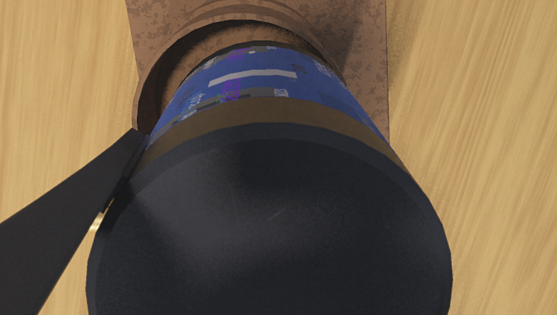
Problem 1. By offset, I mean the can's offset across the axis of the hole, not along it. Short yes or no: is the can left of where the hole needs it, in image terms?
No
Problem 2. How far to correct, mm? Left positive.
6.1 mm
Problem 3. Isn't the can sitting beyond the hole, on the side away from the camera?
Yes
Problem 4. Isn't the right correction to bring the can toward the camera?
Yes
